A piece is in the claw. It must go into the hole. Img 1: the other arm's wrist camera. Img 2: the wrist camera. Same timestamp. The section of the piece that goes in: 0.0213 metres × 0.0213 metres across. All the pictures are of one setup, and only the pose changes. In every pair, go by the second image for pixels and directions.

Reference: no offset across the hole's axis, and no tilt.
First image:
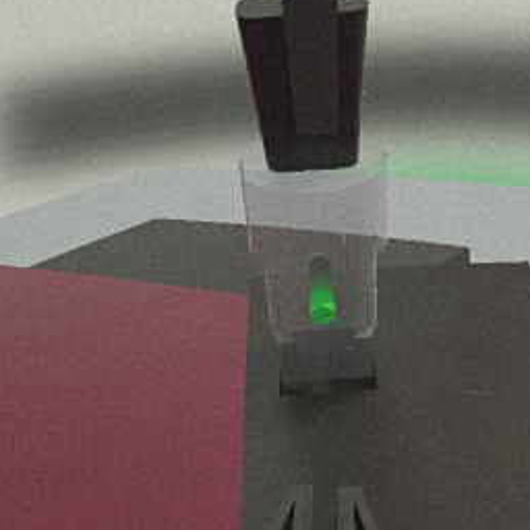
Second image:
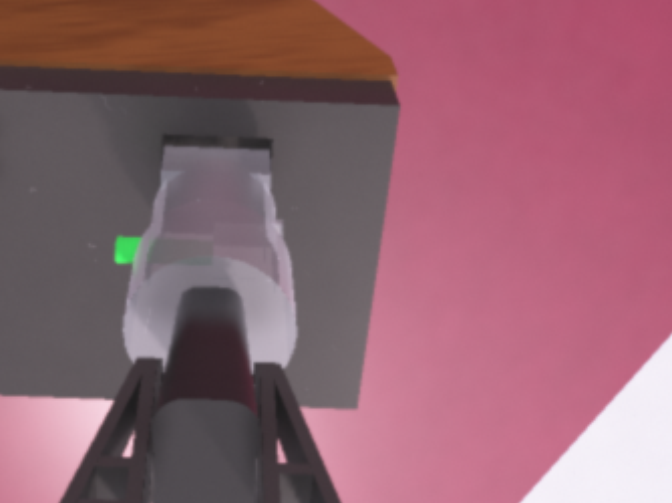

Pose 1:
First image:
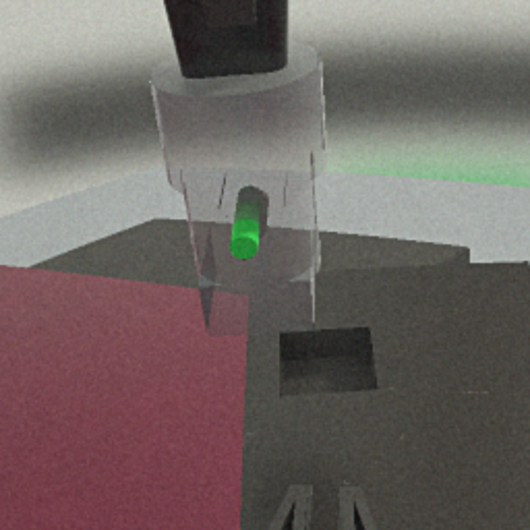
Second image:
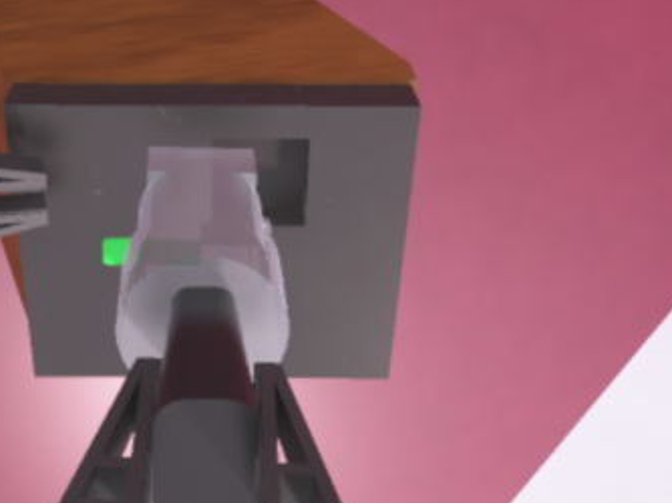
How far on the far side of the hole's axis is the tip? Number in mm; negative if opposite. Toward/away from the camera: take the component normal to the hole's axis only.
-12.5

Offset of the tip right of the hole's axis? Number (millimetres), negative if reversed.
-13.5

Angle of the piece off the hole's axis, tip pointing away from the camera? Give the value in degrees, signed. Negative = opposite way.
0

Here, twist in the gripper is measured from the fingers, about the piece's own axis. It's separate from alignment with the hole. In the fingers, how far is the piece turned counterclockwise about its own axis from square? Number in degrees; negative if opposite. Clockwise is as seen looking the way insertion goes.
0
